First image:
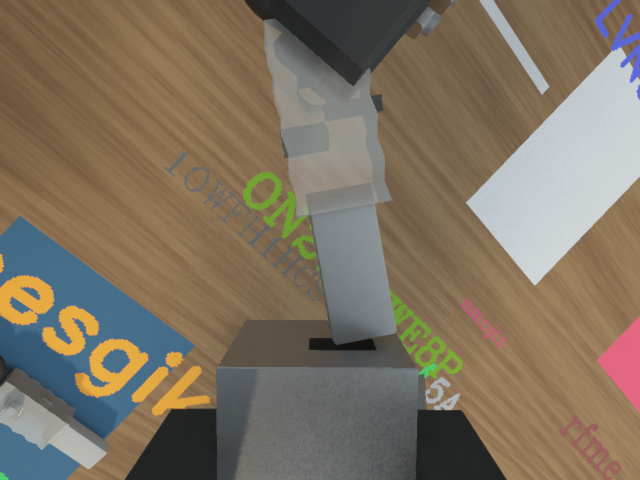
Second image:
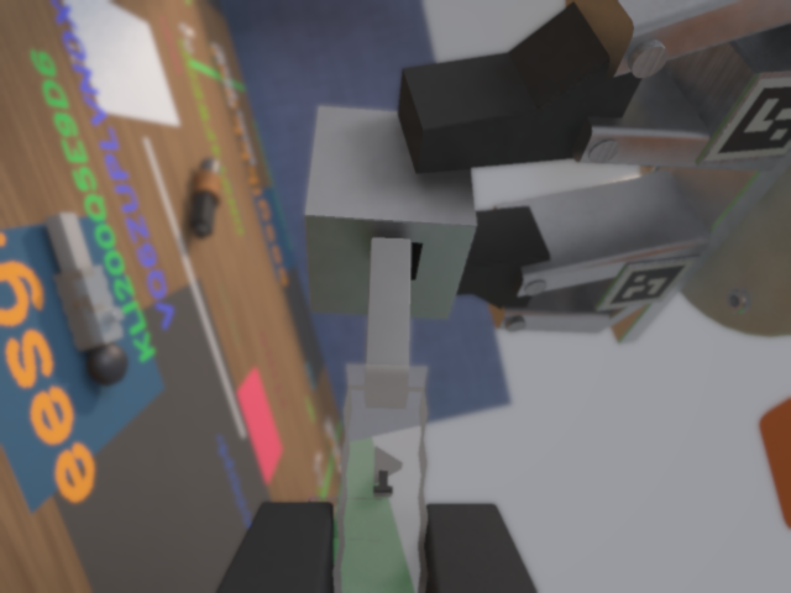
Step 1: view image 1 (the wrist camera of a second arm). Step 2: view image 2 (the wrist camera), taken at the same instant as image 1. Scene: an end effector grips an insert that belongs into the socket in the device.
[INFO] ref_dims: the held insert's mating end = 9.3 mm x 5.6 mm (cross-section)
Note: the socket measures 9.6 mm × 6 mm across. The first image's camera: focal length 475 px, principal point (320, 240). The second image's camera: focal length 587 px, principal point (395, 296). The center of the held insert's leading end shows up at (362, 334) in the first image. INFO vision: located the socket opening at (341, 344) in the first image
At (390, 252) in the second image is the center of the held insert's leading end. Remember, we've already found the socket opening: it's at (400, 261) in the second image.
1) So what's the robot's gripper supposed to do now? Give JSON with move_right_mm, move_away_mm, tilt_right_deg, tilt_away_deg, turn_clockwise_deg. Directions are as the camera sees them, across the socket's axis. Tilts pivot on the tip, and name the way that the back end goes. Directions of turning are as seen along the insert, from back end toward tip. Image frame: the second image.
{"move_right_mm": 1.4, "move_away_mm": 3.4, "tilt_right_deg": 1, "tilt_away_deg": -11, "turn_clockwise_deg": 3}
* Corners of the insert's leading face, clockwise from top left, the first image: (332, 335), (387, 324), (395, 333), (335, 345)
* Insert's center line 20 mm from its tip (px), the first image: (339, 202)
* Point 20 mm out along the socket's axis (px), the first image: (343, 207)
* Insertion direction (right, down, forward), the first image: [-0.01, 1.00, 0.08]
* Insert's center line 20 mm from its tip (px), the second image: (386, 385)
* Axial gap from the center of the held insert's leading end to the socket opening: 1.0 mm
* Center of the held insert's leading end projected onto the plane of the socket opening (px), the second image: (390, 247)
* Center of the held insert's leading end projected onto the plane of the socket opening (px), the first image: (362, 340)
